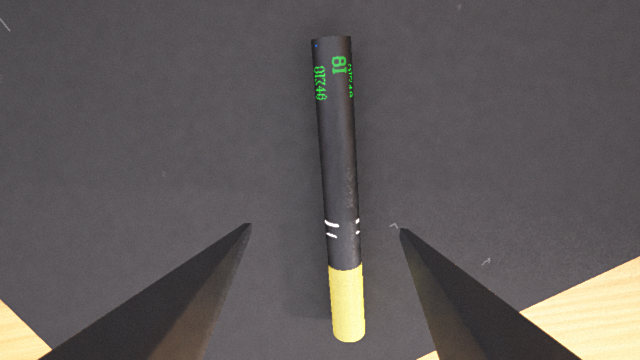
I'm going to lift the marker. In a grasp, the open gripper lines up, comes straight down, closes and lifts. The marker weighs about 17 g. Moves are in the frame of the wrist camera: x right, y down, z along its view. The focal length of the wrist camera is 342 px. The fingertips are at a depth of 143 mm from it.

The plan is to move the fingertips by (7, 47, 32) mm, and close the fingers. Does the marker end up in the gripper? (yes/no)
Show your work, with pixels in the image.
Open fingertips: (277, 311) and (398, 316)
Their height above the table: 7 mm
Way in: clear.
The fingers overlap it by 9 mm from their tips.
Width at the pads: 15 mm
Once gripped, the pads press on it head-on.
Weight: about 17 g
Center of mass: (341, 204), 61 mm horizontally from the middle of where it's gripped
The pads can hold that.
Answer: yes

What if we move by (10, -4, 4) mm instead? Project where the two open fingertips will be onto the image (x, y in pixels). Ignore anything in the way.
(276, 216) and (420, 221)

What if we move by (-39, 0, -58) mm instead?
(51, 259) and (297, 268)
